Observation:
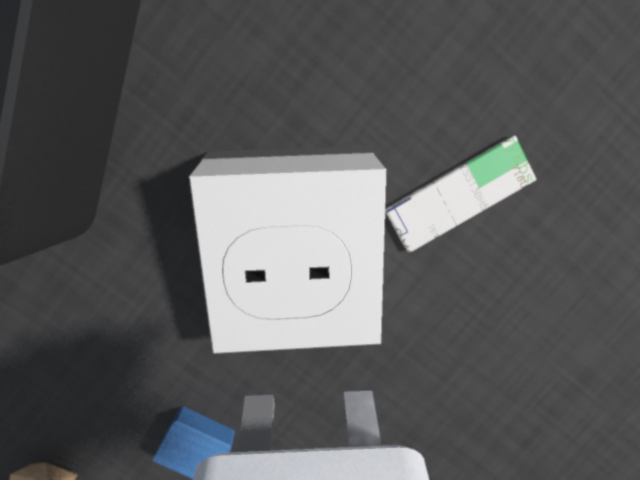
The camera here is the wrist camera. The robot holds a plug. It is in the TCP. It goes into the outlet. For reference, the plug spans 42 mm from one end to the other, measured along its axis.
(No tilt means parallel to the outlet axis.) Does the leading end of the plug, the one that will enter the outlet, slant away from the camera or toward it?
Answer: toward
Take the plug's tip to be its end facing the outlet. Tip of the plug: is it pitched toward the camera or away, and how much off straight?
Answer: Toward, 7°
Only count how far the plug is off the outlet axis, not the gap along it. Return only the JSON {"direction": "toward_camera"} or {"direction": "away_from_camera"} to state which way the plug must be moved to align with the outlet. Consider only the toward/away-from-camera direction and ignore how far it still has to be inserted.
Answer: {"direction": "toward_camera"}
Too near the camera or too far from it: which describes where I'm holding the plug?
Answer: Too far from it.
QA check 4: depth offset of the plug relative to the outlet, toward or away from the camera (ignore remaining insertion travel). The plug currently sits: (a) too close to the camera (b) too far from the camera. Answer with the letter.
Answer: b
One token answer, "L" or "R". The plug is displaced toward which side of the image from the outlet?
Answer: R
